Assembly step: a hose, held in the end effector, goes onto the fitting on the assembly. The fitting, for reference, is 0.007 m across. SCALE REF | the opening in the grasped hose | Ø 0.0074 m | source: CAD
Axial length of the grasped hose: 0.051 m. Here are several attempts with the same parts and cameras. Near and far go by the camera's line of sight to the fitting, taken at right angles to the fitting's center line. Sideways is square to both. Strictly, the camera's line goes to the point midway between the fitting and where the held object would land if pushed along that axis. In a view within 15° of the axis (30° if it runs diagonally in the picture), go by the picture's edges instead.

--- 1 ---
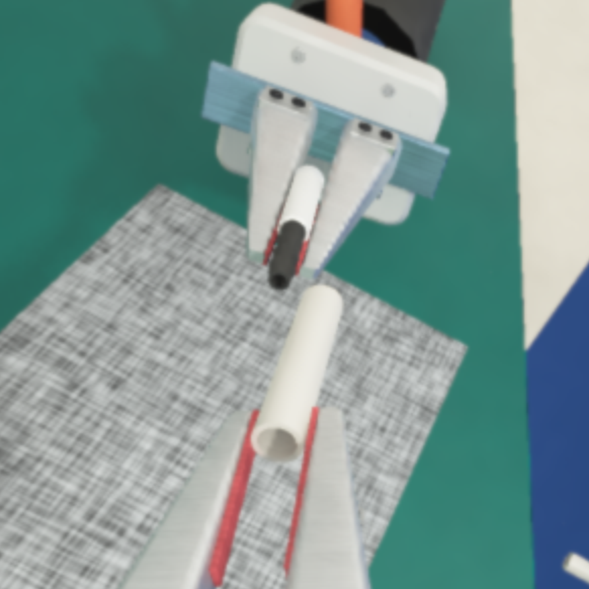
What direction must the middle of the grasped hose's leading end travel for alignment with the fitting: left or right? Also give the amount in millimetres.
left, 11.2 mm
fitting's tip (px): [278, 280]
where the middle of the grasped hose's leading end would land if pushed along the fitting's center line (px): [326, 281]

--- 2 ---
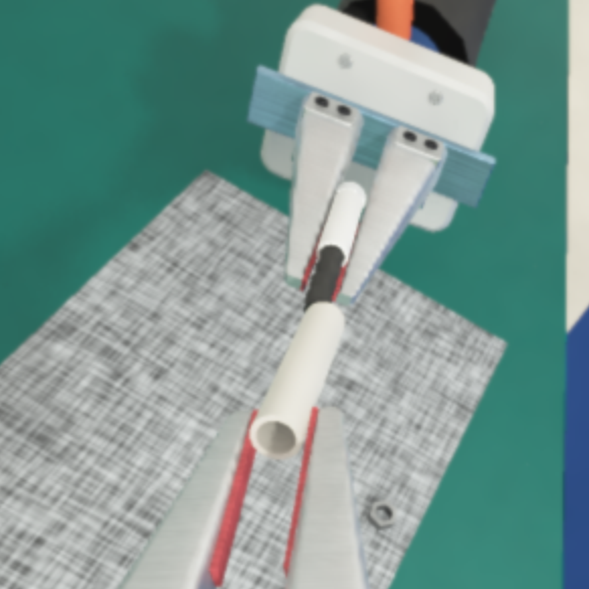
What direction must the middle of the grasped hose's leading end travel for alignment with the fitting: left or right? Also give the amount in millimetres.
left, 2.8 mm
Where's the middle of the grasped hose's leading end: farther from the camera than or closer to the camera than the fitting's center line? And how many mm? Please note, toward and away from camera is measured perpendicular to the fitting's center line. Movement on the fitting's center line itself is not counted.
closer, 2.0 mm
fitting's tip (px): [314, 312]
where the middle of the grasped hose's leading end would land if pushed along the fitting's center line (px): [328, 309]

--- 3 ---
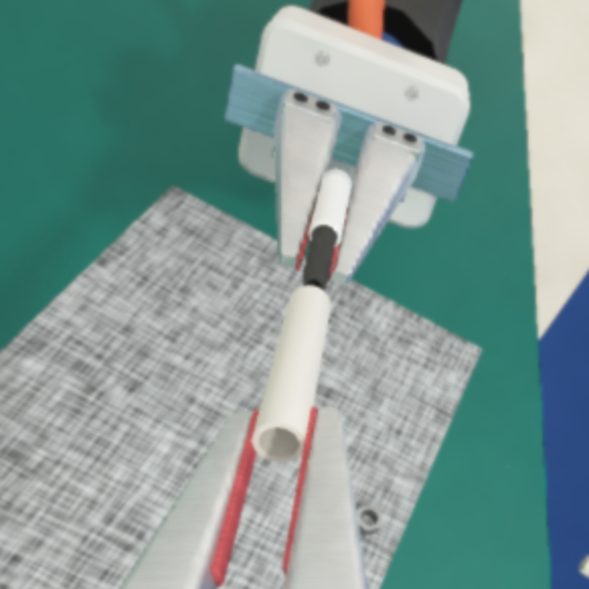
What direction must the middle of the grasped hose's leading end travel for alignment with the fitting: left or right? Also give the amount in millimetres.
0.0 mm
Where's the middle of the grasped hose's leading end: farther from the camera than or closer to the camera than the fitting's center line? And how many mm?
0.0 mm
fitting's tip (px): [313, 286]
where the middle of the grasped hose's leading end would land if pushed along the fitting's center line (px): [313, 286]

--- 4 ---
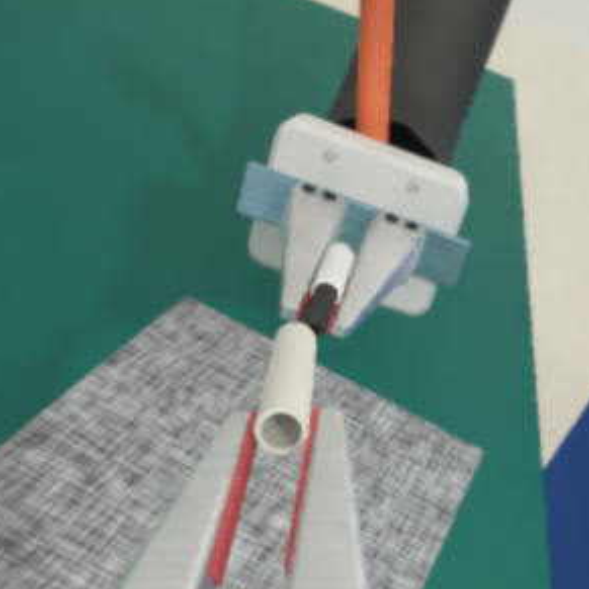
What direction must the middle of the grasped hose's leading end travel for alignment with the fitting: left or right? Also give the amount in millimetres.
right, 2.9 mm
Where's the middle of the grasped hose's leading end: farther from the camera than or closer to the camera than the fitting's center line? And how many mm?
farther, 1.6 mm
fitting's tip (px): [312, 330]
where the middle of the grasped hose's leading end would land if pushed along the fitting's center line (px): [299, 331]
